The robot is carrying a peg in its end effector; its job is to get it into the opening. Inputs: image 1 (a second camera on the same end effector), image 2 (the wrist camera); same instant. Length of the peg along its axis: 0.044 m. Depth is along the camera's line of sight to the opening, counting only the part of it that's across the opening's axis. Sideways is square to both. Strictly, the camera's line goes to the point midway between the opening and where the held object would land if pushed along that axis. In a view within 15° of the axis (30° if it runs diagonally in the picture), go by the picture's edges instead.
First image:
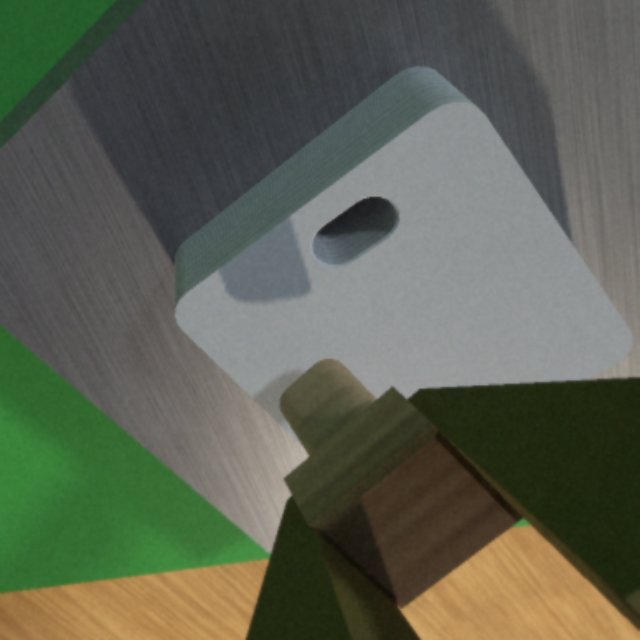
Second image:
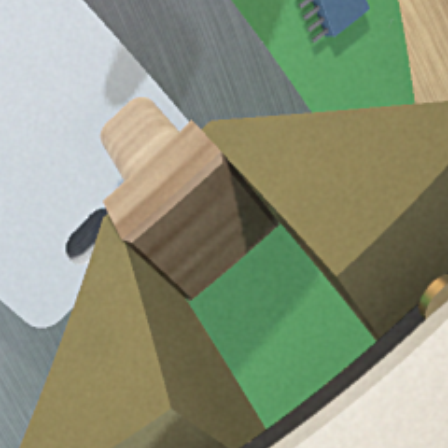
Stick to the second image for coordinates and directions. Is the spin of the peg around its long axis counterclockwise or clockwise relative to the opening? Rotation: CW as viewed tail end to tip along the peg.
Counterclockwise
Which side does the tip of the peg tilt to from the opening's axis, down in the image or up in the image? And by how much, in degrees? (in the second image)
Up, 16 degrees
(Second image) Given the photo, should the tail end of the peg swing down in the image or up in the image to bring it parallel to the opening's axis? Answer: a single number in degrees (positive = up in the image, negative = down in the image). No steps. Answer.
16
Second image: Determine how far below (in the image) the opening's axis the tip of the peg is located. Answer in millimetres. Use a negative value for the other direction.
-25.8
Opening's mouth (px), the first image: (354, 232)
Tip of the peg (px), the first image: (313, 390)
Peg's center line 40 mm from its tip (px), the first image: (406, 509)
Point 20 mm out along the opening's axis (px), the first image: (380, 290)
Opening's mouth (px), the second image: (93, 236)
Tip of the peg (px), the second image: (128, 124)
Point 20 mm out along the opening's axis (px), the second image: (128, 265)
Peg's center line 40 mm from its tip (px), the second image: (198, 222)
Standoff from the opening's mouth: 9.4 mm
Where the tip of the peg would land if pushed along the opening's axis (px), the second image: (111, 118)
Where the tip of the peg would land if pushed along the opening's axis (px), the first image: (305, 361)
